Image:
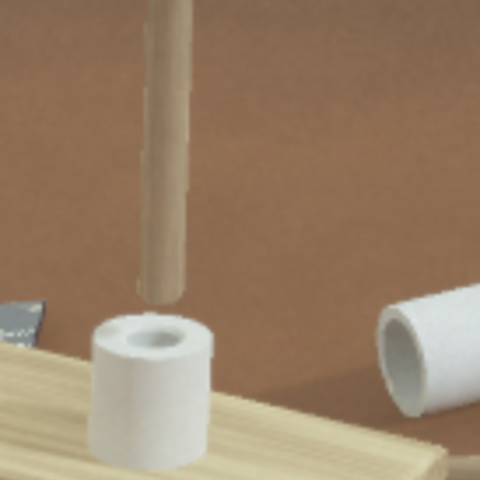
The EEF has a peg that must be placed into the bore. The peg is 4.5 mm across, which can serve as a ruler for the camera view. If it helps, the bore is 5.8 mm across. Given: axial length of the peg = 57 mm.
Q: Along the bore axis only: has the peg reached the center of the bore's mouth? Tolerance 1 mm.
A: No
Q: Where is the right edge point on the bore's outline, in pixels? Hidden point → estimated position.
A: (181, 336)
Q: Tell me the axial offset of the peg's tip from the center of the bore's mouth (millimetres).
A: 5
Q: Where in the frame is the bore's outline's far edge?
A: (153, 325)
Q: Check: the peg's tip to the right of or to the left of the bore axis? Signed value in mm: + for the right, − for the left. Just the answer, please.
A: +1
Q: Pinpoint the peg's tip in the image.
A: (160, 295)
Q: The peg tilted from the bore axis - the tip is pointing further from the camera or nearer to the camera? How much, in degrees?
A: 11.5° further
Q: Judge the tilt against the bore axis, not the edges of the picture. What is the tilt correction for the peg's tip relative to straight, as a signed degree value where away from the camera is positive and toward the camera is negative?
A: -11.5°
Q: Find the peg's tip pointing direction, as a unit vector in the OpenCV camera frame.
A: [-0.16, 0.86, 0.48]
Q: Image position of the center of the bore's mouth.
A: (153, 336)
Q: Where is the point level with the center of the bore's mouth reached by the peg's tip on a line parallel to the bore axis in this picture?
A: (158, 338)
